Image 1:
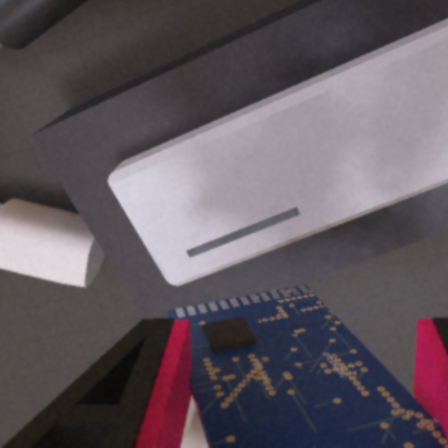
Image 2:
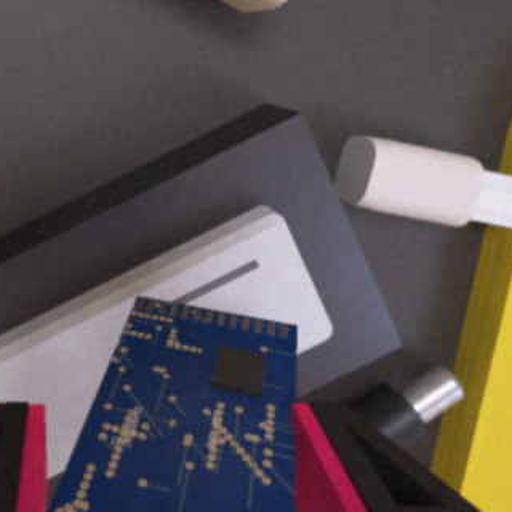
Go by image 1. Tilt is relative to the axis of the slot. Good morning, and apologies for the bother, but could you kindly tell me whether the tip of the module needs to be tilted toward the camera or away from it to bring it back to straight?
Toward

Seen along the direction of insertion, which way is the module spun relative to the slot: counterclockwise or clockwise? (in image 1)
It's spun clockwise.

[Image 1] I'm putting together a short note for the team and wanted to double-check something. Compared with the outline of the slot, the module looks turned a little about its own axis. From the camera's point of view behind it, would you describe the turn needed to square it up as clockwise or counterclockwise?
Counterclockwise

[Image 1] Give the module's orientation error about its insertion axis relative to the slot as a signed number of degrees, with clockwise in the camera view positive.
26°

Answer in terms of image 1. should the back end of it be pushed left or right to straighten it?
left

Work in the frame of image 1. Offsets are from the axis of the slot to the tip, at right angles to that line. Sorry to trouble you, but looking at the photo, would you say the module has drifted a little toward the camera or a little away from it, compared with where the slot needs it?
away

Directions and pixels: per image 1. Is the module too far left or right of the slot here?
right

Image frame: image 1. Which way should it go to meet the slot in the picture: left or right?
Left

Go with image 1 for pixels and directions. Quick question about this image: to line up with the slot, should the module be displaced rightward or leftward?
It should be displaced leftward.
